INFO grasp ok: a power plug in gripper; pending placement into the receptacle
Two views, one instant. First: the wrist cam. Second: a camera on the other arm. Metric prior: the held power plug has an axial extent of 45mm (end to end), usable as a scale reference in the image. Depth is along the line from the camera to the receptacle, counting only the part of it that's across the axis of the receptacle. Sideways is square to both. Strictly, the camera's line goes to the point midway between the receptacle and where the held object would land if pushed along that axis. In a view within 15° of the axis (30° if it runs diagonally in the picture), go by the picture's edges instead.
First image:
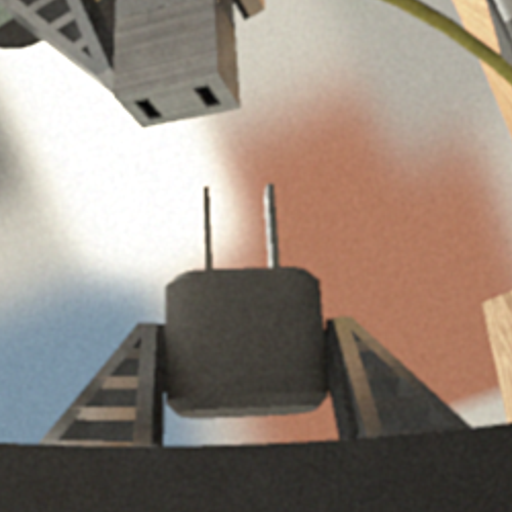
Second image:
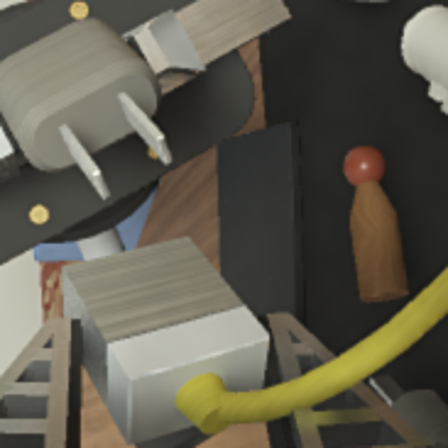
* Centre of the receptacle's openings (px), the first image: [177, 103]
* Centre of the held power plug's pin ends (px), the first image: [237, 190]
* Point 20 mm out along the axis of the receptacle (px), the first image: [179, 194]
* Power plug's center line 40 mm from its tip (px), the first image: [246, 388]
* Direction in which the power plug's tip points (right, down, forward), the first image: [-0.01, -0.87, 0.49]
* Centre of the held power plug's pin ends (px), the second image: [134, 168]
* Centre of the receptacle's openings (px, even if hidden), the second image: [126, 285]
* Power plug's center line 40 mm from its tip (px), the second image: [59, 75]
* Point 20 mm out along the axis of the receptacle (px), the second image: [84, 222]
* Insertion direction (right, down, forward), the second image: [0.36, 0.39, -0.85]
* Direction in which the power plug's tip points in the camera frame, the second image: [0.36, 0.40, -0.85]
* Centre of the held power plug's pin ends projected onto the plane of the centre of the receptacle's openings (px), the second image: [171, 214]
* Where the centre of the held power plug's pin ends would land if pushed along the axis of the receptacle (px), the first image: [233, 123]
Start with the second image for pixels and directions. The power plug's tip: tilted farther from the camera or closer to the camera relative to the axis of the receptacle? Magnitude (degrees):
Farther, 1 deg
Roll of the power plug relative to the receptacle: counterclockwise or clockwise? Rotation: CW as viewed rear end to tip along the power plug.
Clockwise
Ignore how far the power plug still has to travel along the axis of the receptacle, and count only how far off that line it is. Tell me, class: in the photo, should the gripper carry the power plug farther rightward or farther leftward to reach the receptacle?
It should carry it farther leftward.
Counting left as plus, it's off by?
-12.8 mm
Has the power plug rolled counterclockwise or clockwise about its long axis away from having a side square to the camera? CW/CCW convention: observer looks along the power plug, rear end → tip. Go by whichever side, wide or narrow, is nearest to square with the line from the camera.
Counterclockwise
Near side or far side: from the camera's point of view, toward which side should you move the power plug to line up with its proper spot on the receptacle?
Far side
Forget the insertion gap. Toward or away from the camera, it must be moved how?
Away from the camera
